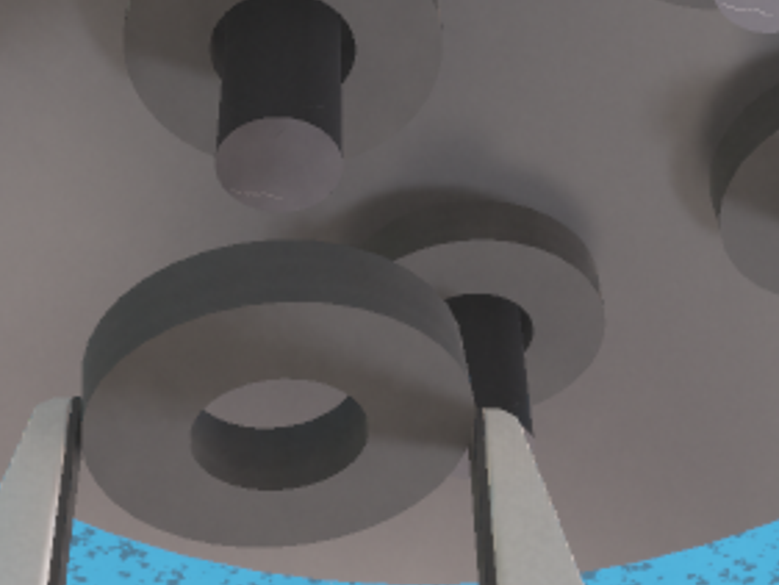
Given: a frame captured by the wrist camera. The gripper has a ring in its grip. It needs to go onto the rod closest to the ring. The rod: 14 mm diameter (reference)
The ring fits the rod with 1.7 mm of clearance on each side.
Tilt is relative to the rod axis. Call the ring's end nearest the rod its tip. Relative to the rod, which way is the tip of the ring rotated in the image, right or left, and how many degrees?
Left, 5 degrees
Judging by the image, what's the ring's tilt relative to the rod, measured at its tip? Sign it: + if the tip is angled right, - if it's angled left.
-5°
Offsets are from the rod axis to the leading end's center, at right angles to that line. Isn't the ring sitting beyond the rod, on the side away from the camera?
Yes
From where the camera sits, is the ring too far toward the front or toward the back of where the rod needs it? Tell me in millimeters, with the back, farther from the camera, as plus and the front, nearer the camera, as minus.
+4.9 mm
